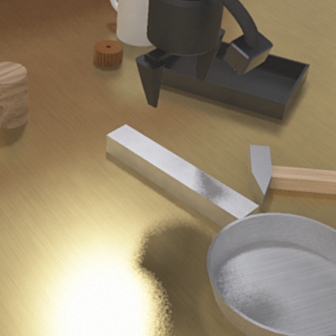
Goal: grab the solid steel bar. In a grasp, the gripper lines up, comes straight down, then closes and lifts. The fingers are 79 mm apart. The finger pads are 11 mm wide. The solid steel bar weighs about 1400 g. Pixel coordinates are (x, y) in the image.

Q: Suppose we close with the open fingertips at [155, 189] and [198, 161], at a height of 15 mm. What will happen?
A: It's held firmly, and lifts cleanly.
